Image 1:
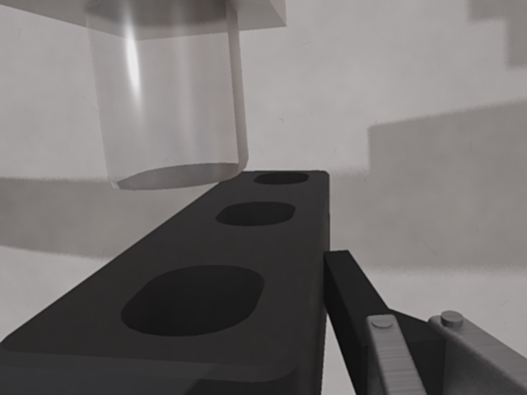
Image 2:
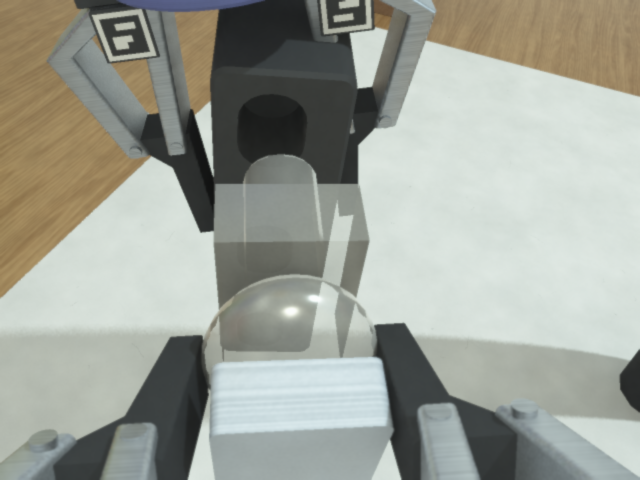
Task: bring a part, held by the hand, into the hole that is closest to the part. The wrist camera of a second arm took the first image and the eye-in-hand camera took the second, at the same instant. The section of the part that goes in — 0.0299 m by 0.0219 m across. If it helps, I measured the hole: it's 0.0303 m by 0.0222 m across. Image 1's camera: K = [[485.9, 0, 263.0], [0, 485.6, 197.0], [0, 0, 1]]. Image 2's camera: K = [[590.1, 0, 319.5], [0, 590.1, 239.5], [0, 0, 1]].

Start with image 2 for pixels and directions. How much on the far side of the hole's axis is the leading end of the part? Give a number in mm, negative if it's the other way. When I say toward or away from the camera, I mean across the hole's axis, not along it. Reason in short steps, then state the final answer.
Image 2: leading end at x=279, y=189, hole at x=271, y=133
Image 1: leading end at x=183, y=174, hole at x=197, y=294
Let g be the gap along the axis, d the offset away from image 2's camera, and s the offset to the right in image 2
s ≈ 2.5 mm
In image 2 it looks 17.0 mm out along the axis: 0.64 g + 0.77 d - 0.01 s = 17.0
In image 1 it looks 21.0 mm out along the axis: 0.92 g + 0.37 d + 0.1 s = 21.0
Solving: g = 20.5 mm, d = 5.1 mm
Answer: 5.1
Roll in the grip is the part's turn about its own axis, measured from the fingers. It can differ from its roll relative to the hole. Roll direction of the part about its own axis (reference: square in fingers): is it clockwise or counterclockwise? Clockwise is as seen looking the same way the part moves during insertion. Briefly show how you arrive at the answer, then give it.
Across its leading end, its midline runs from x=245, y=189 to x=313, y=189
Square in the fingers, that would run from x=245, y=191 to x=313, y=187
So it's rolled about 5° clockwise
Answer: clockwise
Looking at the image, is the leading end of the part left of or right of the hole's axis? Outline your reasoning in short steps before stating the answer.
Leading end at x=279, y=189, hole at x=271, y=133
Gap along the axis ≈ 20.5 mm
Pushed straight in, it lands at x=279, y=145
Its miss has a component of 7.6 px right
Scale that way ≈ 3.07 px/mm
Offset = 7.6 / 3.07 = 2.5 mm
Answer: right
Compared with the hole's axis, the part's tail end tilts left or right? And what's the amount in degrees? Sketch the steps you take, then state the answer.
Leading end at x=279, y=189
50 mm back along its center line: x=288, y=329
If it were straight, that would be at x=280, y=329
The difference has a component of 7.9 px right
At about 3.95 px/mm, that's 7.9 / 3.95 = 2.0 mm
Its tail end leans asin(2.0 / 50) = 2° that way, so its leading end points left
Answer: right, 2°
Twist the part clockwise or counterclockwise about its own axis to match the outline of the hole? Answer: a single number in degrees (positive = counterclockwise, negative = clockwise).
-1
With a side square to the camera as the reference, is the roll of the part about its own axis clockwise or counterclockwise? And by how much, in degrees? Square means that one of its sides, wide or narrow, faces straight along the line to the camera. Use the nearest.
clockwise, 4°
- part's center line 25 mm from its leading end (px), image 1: x=168, y=26
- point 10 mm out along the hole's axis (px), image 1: x=194, y=239
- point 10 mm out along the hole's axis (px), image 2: x=271, y=153
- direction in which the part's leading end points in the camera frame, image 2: [-0.09, -0.77, 0.64]
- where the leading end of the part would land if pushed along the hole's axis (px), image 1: x=191, y=283
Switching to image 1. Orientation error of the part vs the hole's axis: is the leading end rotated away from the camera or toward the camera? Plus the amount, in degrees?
toward, 1°
